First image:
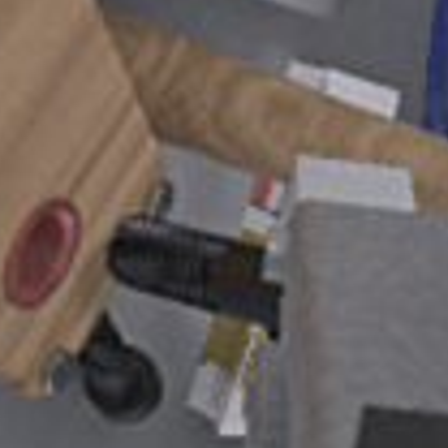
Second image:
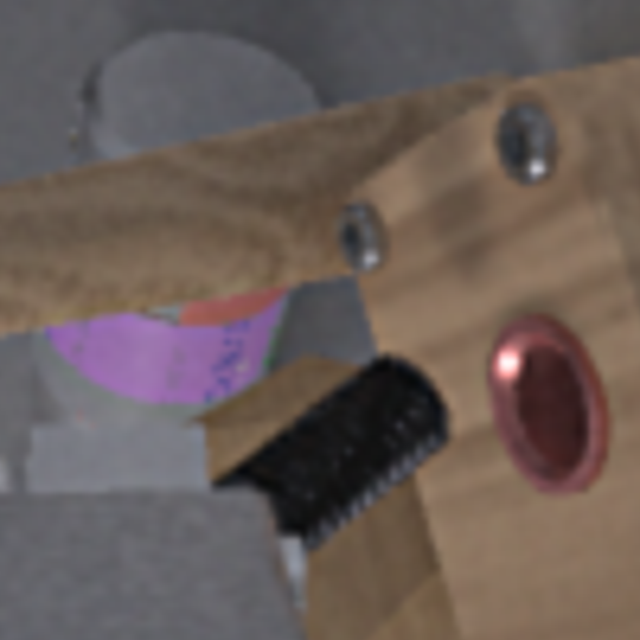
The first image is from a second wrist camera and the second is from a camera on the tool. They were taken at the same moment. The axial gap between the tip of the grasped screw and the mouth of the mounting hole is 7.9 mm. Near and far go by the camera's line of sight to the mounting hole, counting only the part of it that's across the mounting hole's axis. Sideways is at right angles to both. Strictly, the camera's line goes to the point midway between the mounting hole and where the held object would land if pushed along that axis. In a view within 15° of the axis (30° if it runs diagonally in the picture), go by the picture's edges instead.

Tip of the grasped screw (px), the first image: [130, 249]
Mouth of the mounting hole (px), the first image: [46, 255]
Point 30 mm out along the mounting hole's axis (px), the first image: [249, 345]
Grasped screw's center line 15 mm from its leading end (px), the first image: [214, 273]
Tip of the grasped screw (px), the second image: [412, 399]
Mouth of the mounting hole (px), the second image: [541, 407]
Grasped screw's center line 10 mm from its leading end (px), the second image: [330, 464]
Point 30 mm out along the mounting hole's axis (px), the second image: [227, 494]
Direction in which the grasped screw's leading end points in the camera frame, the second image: [0.74, -0.45, 0.49]
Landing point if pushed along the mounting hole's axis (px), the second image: [488, 378]
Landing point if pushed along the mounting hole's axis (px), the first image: [80, 227]
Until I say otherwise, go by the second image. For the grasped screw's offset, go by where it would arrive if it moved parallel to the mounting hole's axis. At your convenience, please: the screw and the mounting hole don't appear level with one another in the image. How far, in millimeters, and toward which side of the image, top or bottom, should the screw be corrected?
Toward the bottom, 3.6 mm
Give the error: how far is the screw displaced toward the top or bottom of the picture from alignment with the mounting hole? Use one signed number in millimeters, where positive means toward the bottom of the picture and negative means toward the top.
-3.6 mm
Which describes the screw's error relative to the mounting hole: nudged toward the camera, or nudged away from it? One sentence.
It's nudged away from the camera.
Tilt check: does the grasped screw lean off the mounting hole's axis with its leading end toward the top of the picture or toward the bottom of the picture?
Up
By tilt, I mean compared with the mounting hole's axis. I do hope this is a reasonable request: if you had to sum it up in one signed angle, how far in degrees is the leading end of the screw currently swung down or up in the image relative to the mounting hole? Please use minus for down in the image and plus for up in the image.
+20°
